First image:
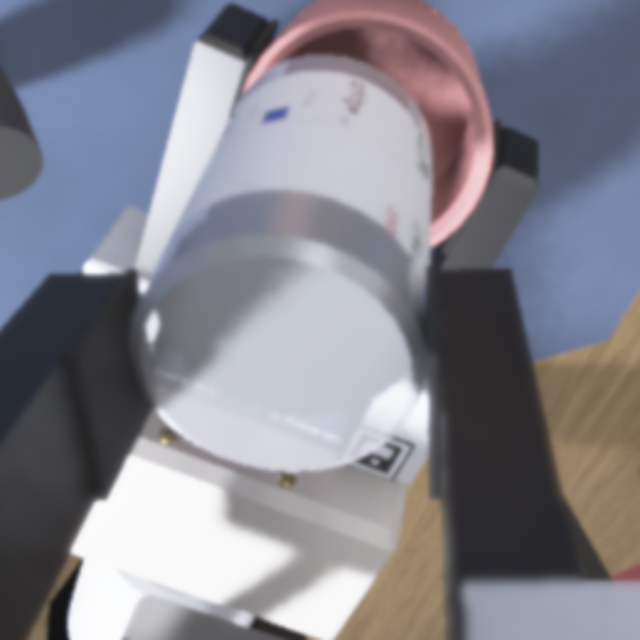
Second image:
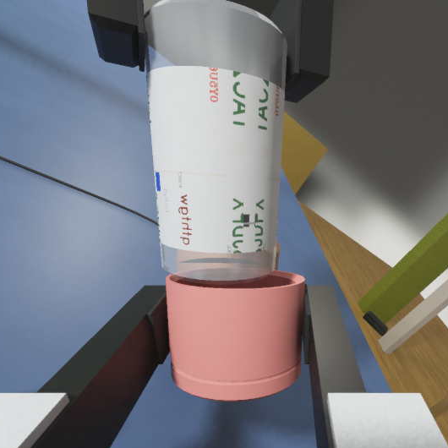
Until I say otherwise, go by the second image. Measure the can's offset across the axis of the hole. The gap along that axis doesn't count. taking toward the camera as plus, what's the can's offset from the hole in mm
+2.0 mm
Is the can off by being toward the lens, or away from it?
Toward the lens, 2.0 mm.
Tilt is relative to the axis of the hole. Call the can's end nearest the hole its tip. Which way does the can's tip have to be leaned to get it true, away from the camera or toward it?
Toward
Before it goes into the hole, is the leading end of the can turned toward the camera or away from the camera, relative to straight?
away
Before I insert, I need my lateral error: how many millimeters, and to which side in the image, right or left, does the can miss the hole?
6.5 mm, left
